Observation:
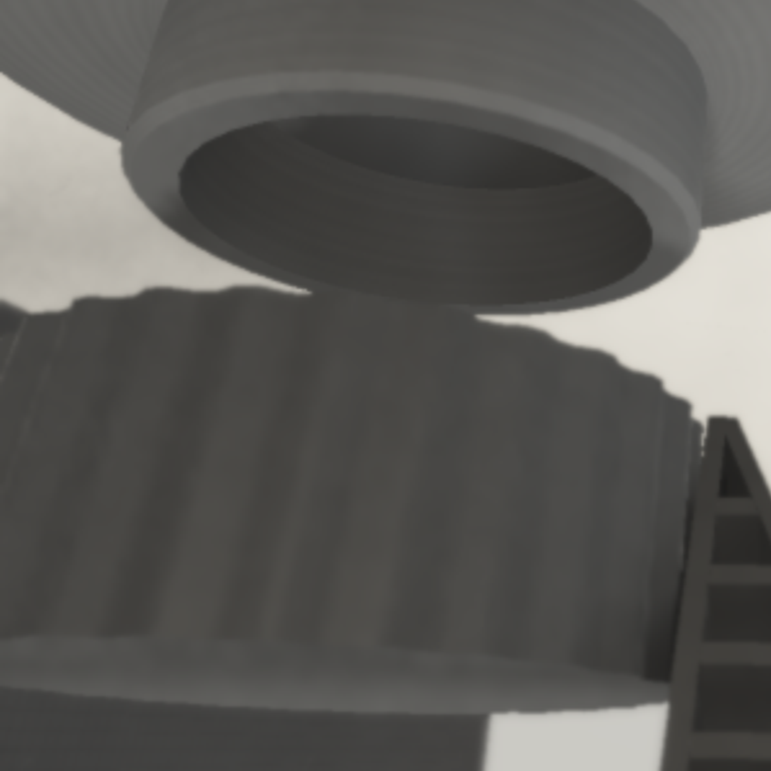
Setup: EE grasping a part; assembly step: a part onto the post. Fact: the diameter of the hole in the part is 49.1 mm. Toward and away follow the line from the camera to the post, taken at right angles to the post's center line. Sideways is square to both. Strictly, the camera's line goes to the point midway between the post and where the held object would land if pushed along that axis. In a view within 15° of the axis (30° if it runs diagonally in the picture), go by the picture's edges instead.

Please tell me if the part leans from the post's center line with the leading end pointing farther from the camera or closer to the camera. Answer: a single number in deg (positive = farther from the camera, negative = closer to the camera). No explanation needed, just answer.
+2
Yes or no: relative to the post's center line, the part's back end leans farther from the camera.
no
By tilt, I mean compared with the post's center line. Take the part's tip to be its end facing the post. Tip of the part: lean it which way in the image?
Left
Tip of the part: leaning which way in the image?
Right
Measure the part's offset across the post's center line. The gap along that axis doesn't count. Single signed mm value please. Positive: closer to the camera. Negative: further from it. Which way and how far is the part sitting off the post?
-3.5
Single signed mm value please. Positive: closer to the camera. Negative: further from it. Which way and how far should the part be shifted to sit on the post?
3.5
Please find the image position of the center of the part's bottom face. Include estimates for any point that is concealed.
(379, 417)
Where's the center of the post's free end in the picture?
(428, 226)
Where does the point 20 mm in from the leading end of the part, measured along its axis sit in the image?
(326, 671)
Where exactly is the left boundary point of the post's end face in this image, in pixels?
(133, 184)
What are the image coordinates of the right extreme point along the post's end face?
(681, 262)
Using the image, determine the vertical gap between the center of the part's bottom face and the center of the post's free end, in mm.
16.5 mm
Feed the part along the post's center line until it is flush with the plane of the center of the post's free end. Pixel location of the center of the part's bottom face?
(410, 239)
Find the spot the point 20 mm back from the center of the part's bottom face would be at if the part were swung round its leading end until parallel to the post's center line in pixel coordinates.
(334, 672)
